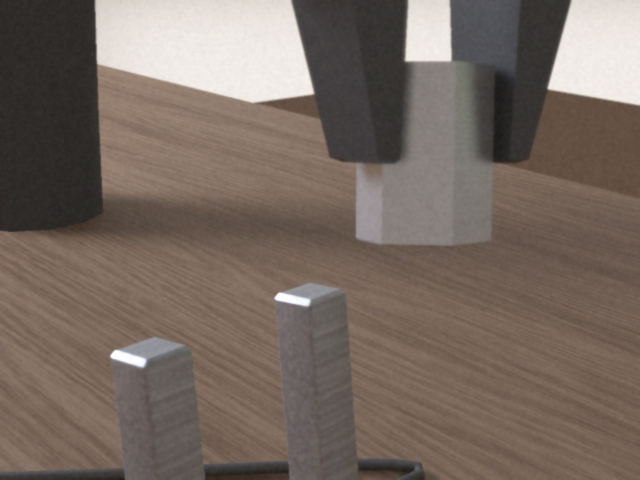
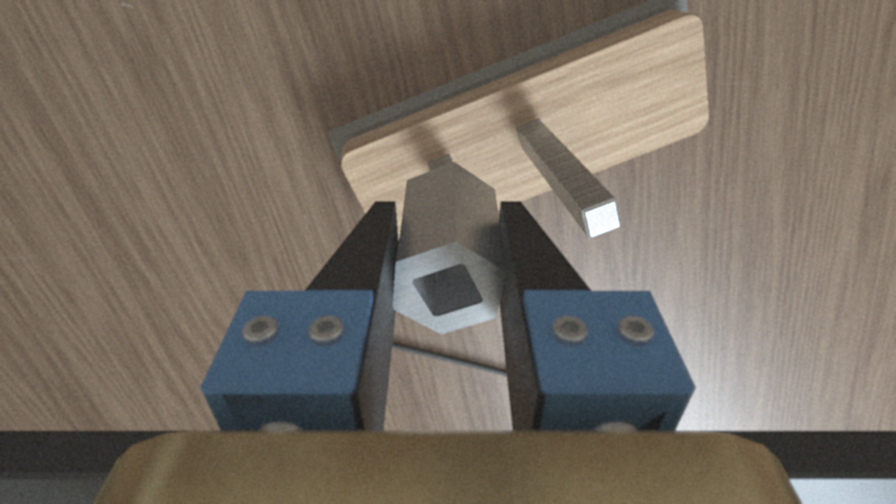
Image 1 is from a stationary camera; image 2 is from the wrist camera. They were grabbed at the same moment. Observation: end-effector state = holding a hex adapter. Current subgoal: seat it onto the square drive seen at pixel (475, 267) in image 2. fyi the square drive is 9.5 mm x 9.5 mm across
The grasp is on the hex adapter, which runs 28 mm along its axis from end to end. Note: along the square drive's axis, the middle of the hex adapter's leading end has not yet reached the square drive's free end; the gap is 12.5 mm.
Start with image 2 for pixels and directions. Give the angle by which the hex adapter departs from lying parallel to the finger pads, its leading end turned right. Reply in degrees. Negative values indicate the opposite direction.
0
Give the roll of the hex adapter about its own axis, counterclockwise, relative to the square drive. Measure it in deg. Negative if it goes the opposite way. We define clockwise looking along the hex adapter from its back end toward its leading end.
+4
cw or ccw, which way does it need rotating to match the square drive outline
cw
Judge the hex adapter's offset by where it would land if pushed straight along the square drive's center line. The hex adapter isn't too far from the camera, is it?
No, it isn't.
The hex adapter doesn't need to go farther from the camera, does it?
Yes, it does.
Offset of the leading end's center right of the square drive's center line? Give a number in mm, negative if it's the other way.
-1.6
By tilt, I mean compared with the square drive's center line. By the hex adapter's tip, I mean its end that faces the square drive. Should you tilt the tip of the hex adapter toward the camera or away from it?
away
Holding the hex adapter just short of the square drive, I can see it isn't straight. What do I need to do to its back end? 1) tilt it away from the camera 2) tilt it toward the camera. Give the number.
2
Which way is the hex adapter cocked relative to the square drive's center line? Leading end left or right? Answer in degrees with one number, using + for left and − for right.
-9
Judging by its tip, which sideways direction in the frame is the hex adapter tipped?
Right
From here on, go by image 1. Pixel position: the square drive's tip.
(309, 291)
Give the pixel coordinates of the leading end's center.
(422, 241)
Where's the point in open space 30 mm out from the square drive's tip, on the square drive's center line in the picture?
(297, 125)
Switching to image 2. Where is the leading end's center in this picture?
(448, 205)
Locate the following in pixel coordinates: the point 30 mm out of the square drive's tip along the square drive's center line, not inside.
(499, 343)
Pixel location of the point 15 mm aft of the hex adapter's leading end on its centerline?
(448, 246)
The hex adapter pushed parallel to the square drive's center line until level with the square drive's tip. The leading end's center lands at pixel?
(441, 182)
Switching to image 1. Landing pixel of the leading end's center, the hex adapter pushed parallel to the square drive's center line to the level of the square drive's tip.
(426, 315)
